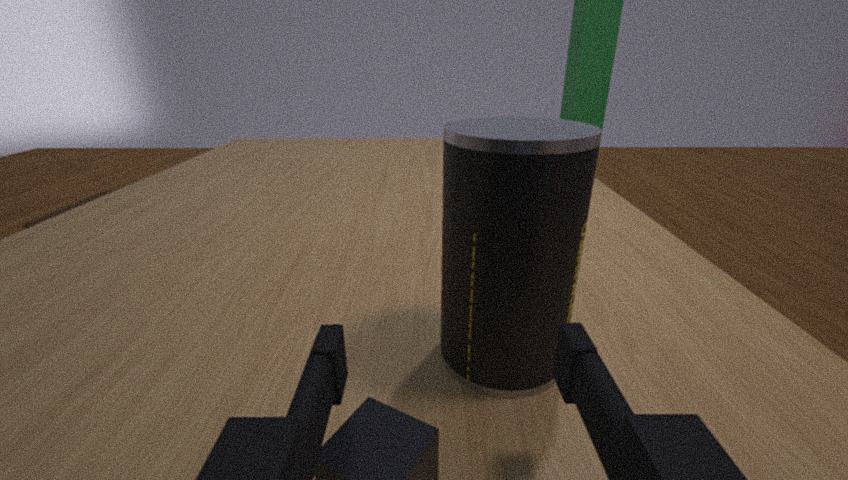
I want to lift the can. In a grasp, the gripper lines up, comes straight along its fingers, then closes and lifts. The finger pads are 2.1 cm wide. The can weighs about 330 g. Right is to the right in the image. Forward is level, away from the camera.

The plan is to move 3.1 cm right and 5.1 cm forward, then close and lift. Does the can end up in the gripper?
Yes.

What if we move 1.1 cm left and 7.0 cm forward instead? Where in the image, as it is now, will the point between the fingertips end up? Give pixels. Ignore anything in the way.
[421, 263]

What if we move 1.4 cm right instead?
[488, 349]
